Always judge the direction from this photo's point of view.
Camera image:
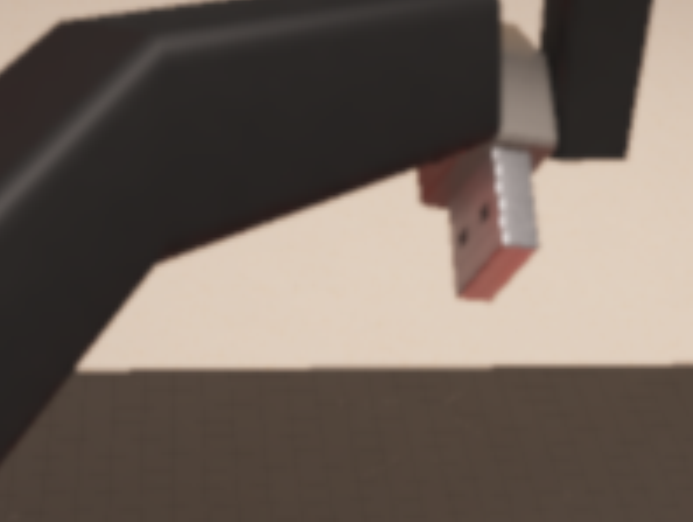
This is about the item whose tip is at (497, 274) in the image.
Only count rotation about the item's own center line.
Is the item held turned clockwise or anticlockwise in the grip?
clockwise

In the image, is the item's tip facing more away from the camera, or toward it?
toward
